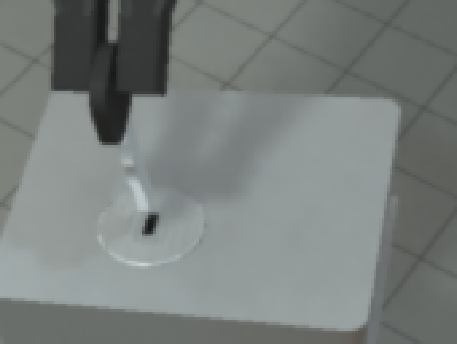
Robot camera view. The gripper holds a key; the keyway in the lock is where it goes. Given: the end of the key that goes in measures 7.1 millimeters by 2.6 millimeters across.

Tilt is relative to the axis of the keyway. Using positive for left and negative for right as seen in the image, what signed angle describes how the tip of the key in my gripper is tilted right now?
-7°
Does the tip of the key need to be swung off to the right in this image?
No.
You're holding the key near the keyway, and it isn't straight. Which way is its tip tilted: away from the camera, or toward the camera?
away
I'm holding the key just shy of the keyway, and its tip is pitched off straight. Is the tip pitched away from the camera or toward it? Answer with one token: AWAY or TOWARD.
AWAY
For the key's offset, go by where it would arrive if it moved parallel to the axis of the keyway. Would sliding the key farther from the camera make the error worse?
No
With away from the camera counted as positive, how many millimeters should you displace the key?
1.4 mm
